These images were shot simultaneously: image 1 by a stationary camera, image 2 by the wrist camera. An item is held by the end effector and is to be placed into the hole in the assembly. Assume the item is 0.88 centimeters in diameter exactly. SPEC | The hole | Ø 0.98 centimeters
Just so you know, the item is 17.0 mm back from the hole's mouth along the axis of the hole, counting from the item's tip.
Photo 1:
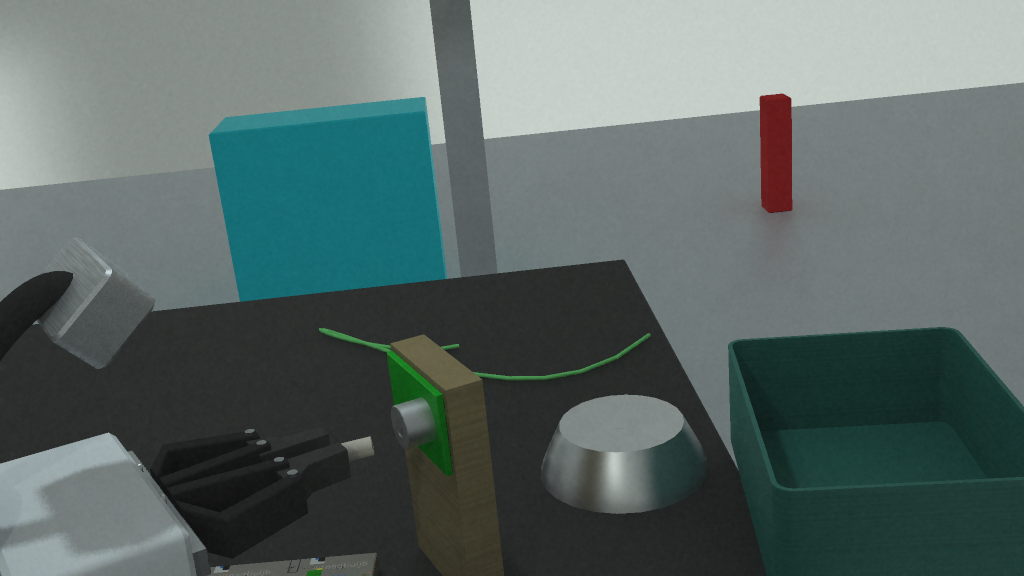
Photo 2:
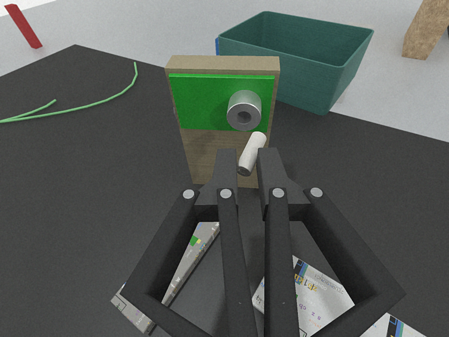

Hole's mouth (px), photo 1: [399, 427]
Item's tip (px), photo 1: [372, 445]
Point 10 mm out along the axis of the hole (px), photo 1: [379, 433]
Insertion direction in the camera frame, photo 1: [0.88, -0.23, 0.41]
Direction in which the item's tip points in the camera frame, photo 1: [0.97, -0.23, 0.10]
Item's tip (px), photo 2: [258, 137]
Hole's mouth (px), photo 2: [243, 118]
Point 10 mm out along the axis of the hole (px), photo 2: [242, 128]
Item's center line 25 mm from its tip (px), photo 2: [242, 171]
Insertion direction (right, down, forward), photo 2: [0.12, -0.76, 0.63]
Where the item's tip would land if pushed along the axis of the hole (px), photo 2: [259, 118]
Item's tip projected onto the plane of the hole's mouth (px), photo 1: [406, 435]

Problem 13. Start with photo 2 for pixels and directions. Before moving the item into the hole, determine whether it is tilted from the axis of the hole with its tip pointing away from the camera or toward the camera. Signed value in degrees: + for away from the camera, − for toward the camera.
-5.5

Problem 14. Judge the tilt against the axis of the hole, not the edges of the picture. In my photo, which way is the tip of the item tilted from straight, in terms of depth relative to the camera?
Toward the camera

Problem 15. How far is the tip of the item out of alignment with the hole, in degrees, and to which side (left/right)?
17.7 degrees, right

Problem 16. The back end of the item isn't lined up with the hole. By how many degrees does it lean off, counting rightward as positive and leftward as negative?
-17.7°
